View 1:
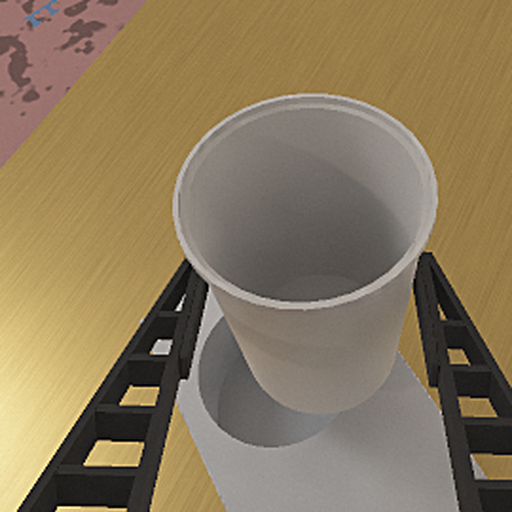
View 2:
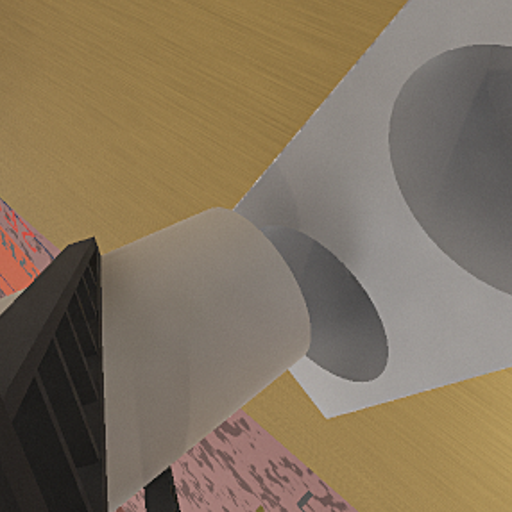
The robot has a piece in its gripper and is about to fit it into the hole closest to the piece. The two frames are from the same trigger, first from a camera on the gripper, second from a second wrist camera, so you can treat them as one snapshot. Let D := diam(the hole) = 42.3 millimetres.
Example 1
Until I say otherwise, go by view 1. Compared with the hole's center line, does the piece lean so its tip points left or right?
left

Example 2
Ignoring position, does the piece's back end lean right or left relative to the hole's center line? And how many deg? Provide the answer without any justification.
right, 4°

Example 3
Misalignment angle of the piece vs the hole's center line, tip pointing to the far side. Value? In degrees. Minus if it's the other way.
-1
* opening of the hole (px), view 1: (276, 363)
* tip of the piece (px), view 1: (321, 339)
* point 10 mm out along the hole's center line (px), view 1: (270, 347)
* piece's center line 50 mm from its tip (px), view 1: (308, 224)
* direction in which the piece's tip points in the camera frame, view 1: [0.07, 0.70, 0.71]
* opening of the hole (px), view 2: (312, 305)
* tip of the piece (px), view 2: (250, 285)
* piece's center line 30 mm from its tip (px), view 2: (135, 355)
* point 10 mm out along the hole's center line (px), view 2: (280, 329)
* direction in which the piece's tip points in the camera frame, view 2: [0.83, -0.48, 0.28]
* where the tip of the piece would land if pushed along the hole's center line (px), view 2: (291, 255)
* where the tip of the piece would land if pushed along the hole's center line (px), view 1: (327, 360)
